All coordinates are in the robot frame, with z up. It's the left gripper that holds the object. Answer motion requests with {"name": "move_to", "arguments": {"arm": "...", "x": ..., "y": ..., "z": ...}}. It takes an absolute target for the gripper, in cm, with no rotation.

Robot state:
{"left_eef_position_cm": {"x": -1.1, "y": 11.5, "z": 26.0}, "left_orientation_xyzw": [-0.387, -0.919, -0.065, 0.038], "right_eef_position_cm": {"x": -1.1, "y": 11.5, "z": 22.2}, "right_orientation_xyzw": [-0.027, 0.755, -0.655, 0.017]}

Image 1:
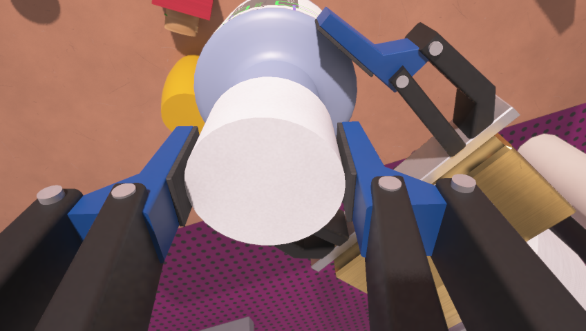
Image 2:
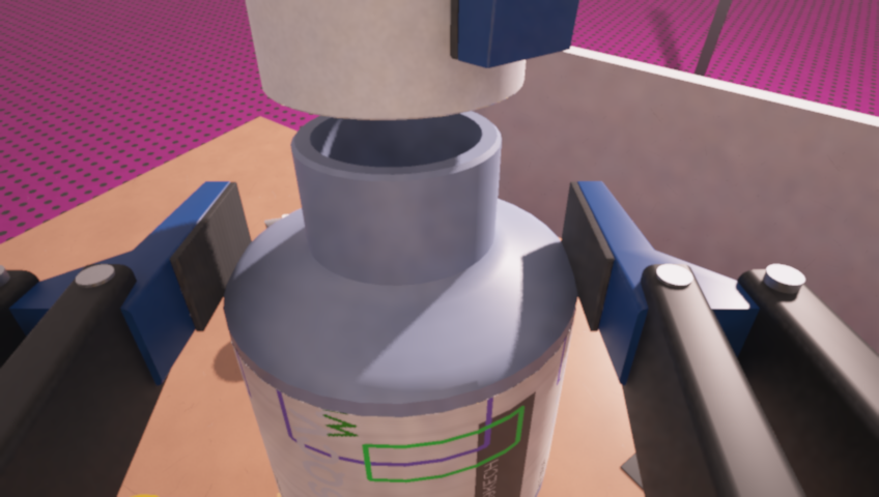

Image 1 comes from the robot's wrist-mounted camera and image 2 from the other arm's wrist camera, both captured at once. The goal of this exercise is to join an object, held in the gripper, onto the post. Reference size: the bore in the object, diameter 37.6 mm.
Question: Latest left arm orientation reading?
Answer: [-0.387, -0.919, -0.065, 0.038]
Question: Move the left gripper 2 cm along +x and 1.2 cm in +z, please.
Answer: {"name": "move_to", "arguments": {"arm": "left", "x": 0.9, "y": 11.5, "z": 27.2}}
